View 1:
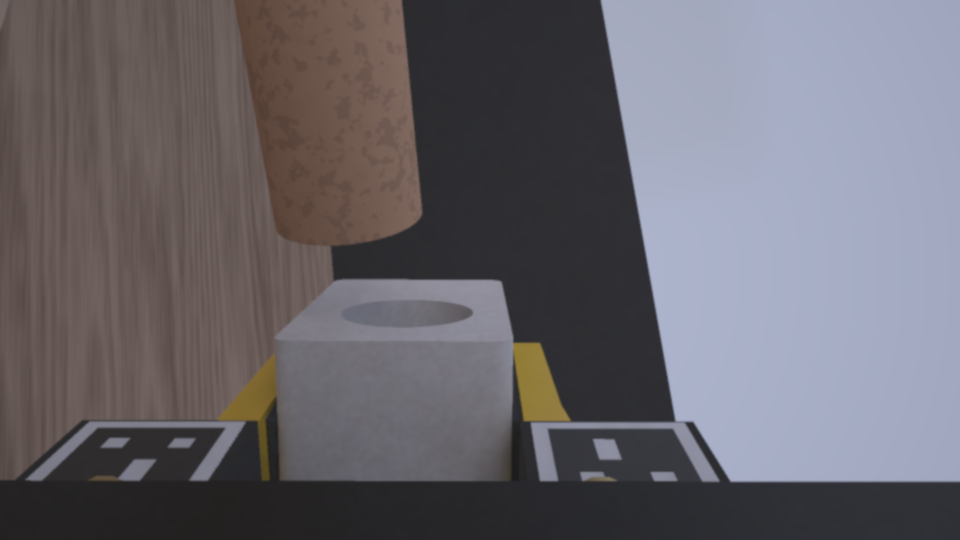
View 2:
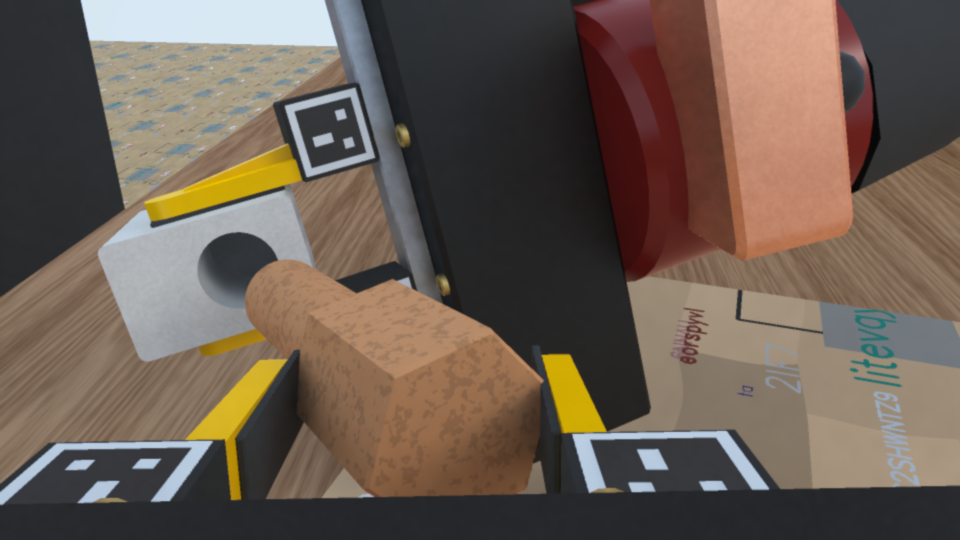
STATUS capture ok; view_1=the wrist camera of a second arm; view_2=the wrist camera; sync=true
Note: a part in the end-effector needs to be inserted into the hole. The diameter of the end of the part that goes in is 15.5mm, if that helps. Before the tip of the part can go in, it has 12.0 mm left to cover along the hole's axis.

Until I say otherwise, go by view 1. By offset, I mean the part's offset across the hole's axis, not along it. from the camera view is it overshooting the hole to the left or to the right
to the left
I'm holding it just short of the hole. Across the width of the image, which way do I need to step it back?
To the right.
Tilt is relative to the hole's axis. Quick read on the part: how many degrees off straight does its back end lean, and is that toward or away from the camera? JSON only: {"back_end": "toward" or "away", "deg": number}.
{"back_end": "toward", "deg": 15.2}
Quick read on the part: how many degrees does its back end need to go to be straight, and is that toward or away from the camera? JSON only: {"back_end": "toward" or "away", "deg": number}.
{"back_end": "away", "deg": 15.2}
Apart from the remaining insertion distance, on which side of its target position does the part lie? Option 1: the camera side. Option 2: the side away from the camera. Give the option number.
1
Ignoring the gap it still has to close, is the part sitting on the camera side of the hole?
Yes
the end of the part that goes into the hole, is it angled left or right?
right
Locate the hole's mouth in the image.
(407, 312)
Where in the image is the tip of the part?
(349, 217)
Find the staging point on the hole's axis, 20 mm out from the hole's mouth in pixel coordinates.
(405, 142)
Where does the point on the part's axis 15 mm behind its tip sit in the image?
(329, 74)
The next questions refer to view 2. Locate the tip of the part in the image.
(286, 299)
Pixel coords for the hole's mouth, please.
(239, 270)
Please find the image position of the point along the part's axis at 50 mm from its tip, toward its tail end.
(397, 384)
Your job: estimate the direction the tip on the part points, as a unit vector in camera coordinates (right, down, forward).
[-0.52, -0.20, 0.83]
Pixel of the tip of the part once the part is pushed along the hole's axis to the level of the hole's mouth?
(285, 284)
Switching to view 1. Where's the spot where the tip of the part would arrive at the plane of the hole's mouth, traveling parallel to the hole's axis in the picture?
(352, 326)
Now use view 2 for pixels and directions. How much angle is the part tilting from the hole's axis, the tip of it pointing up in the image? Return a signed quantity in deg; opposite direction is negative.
0.0
